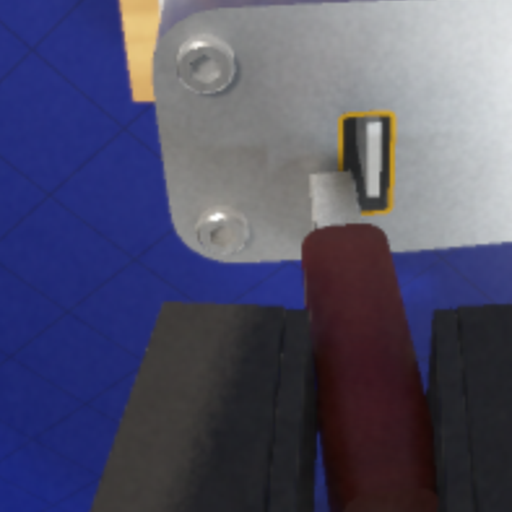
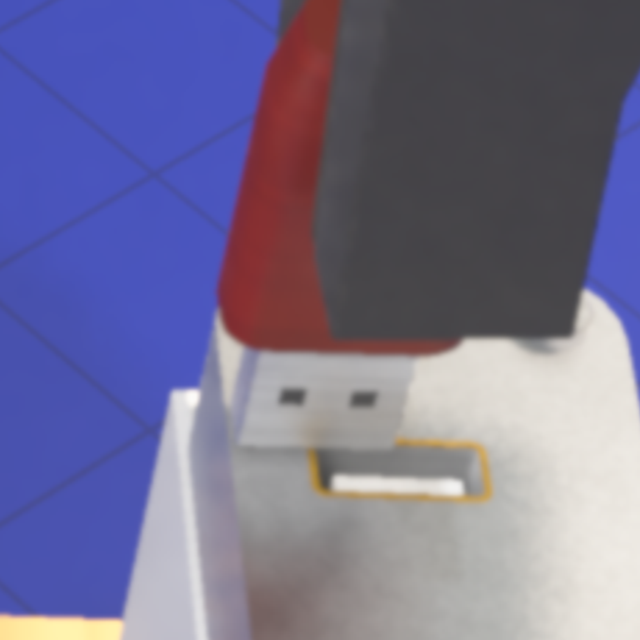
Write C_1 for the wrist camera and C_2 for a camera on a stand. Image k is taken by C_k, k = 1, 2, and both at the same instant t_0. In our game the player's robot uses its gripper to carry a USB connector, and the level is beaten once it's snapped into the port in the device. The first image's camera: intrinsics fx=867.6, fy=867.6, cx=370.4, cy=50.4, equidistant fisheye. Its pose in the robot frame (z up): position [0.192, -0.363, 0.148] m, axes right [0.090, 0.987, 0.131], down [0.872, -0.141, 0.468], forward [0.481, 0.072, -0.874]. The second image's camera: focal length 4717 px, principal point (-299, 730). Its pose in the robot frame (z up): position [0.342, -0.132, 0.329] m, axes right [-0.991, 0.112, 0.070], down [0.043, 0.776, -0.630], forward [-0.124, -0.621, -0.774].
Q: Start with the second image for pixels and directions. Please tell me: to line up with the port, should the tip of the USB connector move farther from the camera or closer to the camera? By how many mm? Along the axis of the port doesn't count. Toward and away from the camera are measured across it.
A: closer, 2 mm
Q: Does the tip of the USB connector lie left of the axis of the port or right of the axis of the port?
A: left
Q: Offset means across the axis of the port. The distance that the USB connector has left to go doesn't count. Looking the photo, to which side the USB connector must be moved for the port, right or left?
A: Right
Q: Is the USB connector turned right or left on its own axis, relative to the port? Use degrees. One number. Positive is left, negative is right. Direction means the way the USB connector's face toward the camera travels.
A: -0.8
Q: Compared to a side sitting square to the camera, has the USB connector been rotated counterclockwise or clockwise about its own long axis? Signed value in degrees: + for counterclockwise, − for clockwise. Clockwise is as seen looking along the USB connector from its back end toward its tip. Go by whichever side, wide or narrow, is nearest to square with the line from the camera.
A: 16.4
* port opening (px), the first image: (366, 165)
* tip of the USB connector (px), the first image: (332, 215)
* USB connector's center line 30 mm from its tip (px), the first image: (371, 435)
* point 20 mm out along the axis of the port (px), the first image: (395, 296)
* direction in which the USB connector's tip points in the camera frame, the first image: [-0.14, -0.47, 0.87]
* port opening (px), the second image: (399, 469)
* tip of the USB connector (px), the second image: (311, 427)
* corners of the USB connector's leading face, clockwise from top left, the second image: (229, 402), (387, 407), (394, 452), (234, 447)
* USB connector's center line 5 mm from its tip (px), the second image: (323, 381)
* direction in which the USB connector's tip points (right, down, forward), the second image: [-0.07, 0.62, 0.78]
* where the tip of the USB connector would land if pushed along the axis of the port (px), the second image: (311, 428)
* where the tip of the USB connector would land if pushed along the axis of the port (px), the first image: (332, 214)
